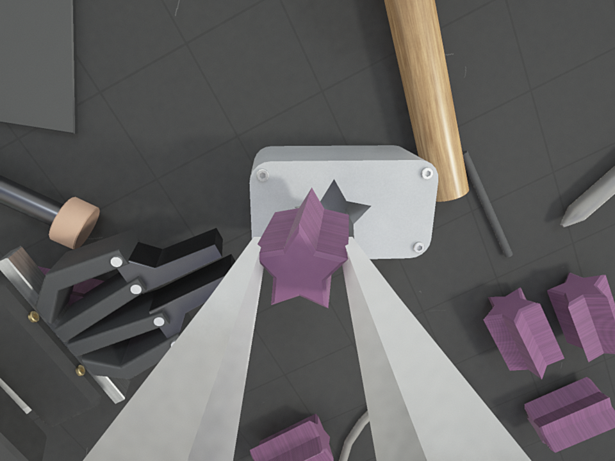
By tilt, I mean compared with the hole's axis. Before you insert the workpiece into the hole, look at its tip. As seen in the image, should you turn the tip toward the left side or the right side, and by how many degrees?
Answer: The left side, 10 degrees
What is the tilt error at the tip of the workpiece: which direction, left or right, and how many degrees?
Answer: Right, 10°
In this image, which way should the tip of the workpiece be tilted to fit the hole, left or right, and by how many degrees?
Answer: Left, 10 degrees
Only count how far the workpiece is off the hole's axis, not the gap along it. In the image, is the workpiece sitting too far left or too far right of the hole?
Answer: Left
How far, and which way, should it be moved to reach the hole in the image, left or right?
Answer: 9.1 mm right
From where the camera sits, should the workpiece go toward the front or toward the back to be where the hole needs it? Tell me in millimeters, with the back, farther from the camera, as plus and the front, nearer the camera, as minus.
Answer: +4.5 mm
